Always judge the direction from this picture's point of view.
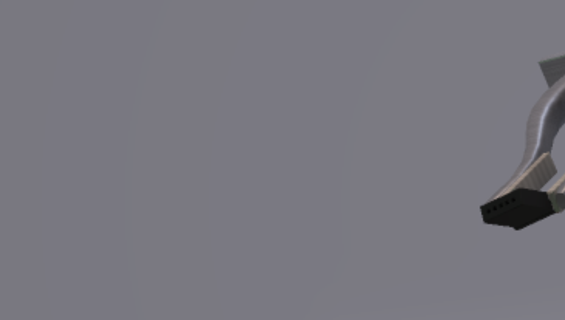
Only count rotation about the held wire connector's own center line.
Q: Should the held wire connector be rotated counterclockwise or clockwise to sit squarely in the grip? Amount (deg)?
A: Clockwise, 10°
